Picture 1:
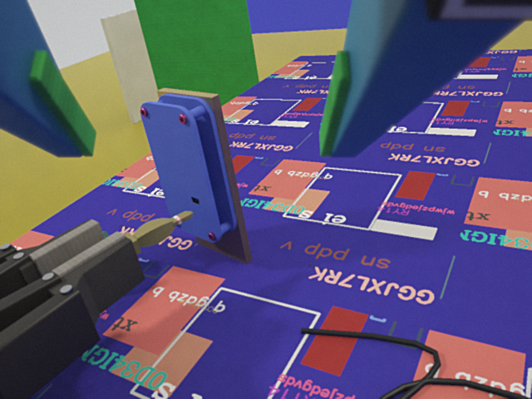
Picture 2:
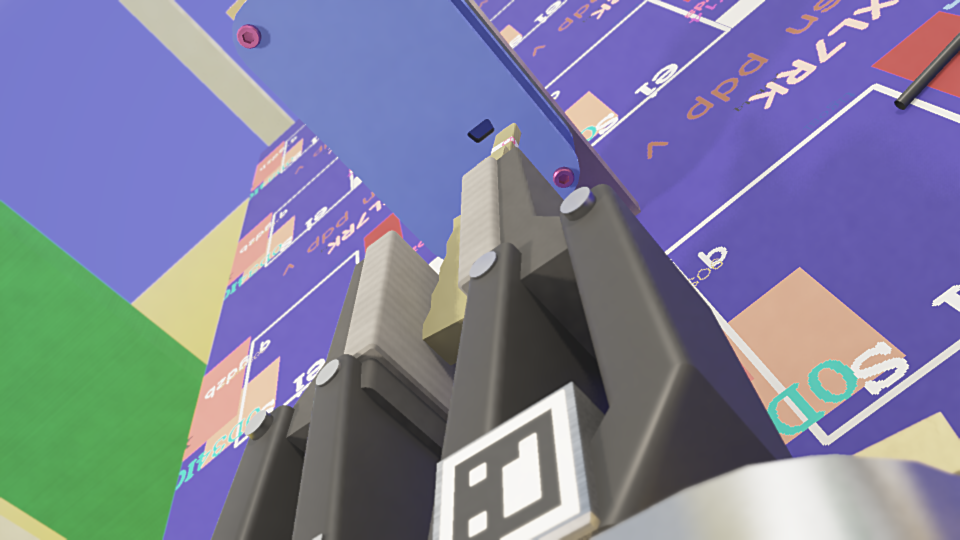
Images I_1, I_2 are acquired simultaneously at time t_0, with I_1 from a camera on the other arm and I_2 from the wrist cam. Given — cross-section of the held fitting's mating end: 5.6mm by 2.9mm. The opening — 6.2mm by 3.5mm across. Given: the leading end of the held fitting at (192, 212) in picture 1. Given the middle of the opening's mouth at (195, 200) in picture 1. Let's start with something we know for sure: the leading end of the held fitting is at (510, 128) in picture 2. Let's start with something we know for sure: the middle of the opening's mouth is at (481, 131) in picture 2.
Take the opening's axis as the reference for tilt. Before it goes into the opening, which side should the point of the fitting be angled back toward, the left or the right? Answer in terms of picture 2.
It should be angled back toward the left.
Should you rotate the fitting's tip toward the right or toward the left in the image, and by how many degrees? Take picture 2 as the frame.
Toward the left, 8.6°
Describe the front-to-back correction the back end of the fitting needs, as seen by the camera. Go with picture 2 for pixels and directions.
Leaning toward the camera
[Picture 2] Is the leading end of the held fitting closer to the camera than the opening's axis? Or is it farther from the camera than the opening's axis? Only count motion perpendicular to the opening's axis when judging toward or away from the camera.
Closer
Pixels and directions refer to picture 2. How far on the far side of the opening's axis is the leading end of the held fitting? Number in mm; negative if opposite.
-4.7
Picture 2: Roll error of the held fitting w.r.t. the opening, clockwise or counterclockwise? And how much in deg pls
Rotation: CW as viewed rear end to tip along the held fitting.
0.0°
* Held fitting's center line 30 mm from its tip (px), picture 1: (141, 238)
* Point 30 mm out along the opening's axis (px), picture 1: (153, 227)
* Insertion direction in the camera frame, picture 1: [0.65, -0.45, 0.61]
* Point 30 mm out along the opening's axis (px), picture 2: (481, 190)
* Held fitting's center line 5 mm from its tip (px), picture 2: (508, 140)
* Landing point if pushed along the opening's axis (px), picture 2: (509, 111)
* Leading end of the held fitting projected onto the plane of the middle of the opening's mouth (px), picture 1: (205, 204)
